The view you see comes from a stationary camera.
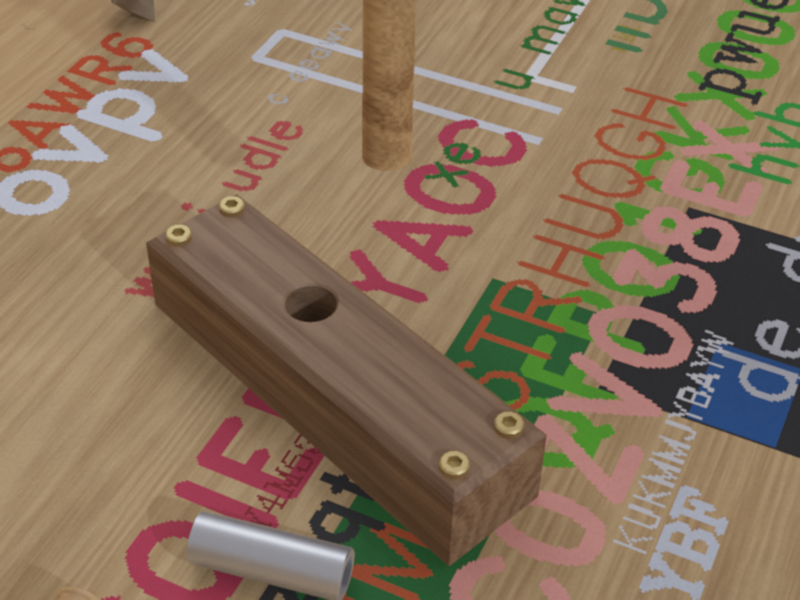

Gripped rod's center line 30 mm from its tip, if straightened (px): [388, 44]
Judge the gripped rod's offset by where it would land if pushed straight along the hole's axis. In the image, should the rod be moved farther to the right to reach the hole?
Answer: No
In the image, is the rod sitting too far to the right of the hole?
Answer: Yes
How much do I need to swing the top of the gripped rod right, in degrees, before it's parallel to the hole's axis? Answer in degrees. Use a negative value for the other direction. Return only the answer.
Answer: -0.4
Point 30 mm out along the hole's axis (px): [306, 195]
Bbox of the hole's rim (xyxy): [284, 284, 336, 320]
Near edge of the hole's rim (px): [310, 320]
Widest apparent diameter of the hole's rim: 52 px
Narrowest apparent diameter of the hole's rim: 36 px
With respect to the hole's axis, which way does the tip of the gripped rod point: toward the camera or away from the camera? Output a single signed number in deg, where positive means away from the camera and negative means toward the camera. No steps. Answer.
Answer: -5.9
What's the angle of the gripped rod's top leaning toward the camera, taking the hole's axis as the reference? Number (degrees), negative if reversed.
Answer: -5.9
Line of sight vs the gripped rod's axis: 57.7 degrees
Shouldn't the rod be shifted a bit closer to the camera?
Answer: Yes
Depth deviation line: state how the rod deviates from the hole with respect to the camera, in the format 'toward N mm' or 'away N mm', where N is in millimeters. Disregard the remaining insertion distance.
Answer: away 29 mm
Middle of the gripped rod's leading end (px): [386, 157]
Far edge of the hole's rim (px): [311, 284]
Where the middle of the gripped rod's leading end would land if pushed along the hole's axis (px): [386, 214]
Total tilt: 5.9 degrees
